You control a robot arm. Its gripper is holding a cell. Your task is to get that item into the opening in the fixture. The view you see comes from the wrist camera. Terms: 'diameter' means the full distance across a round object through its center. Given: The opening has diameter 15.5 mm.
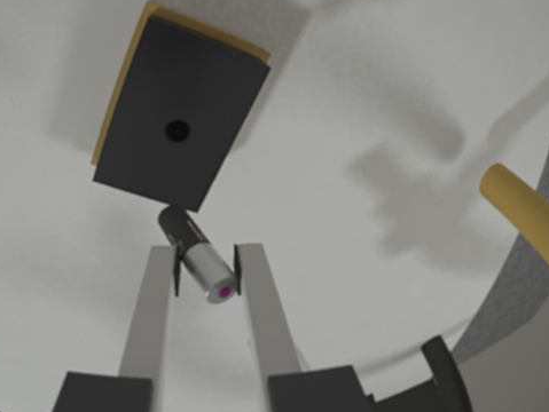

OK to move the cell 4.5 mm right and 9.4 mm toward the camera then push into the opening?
No. Swing the cell's rear end 22° left, pivoting on its leading end. Then make that move, and guide it straight in.
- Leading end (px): (171, 216)
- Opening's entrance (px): (177, 132)
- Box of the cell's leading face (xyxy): [157, 203, 185, 228]
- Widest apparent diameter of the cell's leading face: 30 px
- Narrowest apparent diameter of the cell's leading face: 22 px
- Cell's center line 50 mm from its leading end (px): (223, 291)
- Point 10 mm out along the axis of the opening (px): (178, 138)
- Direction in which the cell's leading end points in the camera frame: [-0.45, -0.44, 0.77]
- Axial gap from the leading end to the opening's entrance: 74.8 mm
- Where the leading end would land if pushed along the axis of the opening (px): (171, 145)
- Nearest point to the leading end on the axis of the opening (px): (180, 199)
